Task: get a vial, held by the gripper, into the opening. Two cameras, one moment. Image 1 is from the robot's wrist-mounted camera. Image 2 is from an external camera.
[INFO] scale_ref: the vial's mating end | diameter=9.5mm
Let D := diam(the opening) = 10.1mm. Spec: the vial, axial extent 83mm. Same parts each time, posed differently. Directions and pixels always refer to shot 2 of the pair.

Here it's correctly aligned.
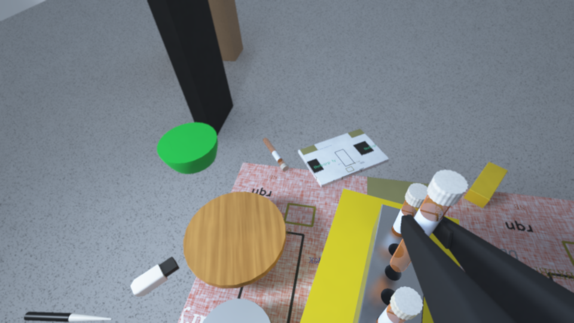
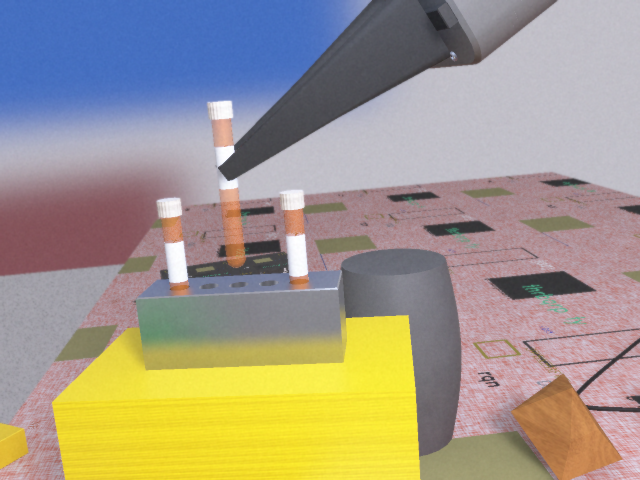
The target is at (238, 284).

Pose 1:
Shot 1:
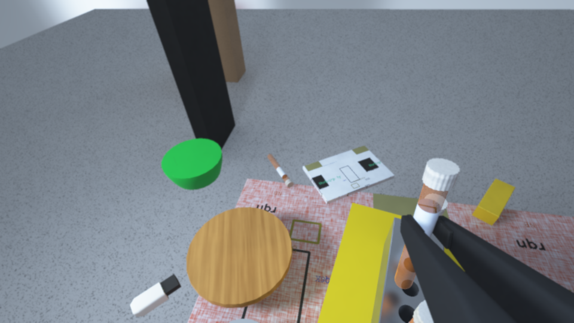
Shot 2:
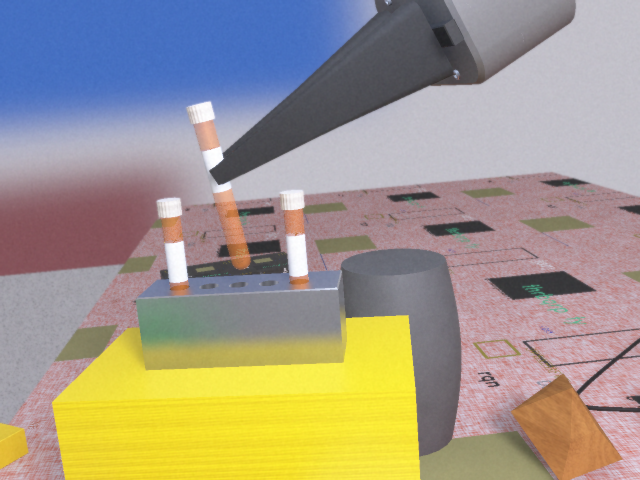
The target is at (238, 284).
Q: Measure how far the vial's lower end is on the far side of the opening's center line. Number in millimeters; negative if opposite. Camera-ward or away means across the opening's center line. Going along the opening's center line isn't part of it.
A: -7.4
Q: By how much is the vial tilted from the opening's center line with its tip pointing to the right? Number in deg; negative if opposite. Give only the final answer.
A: +9
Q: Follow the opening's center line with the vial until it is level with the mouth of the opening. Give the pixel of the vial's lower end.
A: (245, 288)
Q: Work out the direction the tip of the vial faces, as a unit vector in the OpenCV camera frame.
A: [0.23, 0.94, 0.25]
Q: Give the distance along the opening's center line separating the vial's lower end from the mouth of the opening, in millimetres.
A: 10.0
